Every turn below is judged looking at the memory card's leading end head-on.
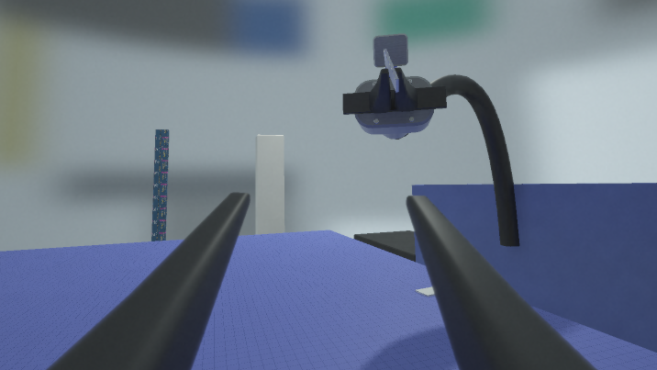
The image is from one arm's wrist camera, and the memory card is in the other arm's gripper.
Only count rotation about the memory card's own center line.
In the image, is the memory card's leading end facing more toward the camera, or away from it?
toward
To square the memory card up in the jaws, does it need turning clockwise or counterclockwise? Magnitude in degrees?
clockwise, 18 degrees
